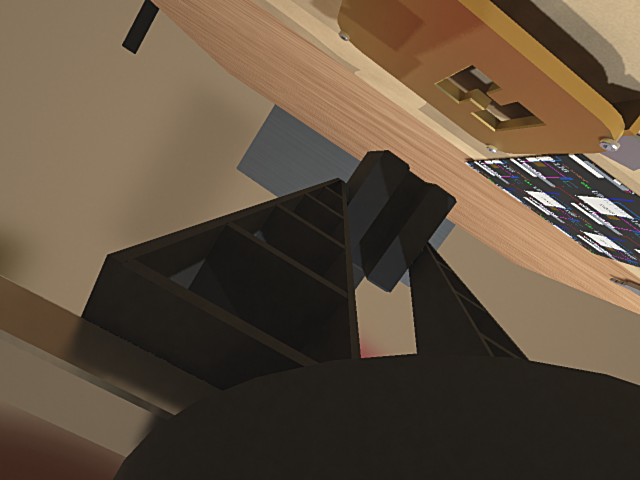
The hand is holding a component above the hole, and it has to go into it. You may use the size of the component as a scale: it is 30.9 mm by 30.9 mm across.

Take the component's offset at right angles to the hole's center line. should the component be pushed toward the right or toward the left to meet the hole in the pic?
toward the right
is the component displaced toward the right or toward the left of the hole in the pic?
toward the left
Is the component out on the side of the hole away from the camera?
No
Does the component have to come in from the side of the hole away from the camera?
No
